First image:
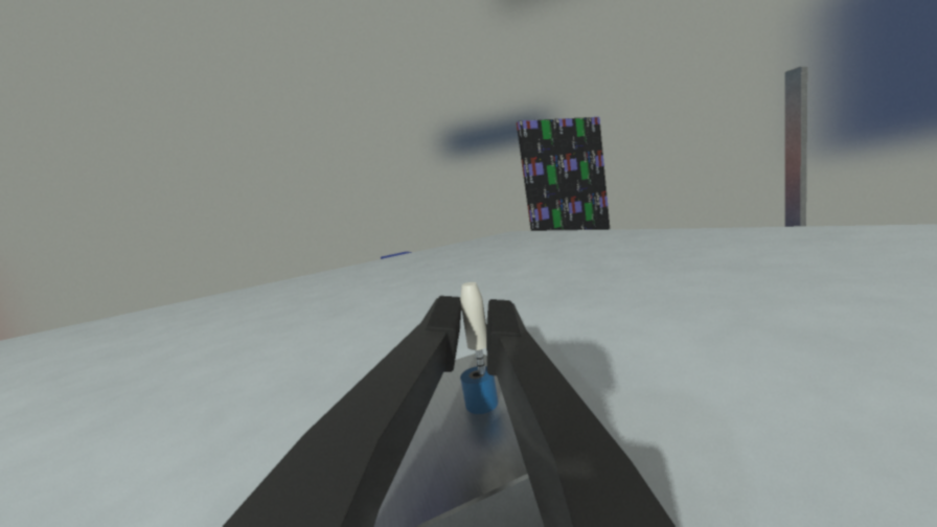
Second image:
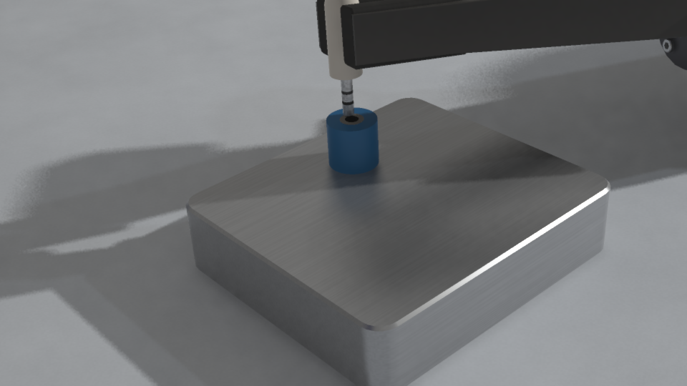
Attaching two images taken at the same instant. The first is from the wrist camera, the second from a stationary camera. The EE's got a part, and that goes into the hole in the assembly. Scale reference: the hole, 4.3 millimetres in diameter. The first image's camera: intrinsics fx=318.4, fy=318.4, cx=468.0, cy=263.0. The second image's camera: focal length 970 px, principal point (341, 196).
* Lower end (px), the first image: (482, 373)
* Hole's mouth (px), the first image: (476, 374)
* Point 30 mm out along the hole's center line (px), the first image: (466, 313)
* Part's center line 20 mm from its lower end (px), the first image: (476, 332)
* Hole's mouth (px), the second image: (351, 119)
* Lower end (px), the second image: (348, 115)
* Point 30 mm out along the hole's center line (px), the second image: (347, 27)
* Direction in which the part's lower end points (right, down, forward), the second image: [0.06, 0.86, 0.51]
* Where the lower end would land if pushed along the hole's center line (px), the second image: (348, 115)
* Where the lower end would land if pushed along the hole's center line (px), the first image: (482, 373)
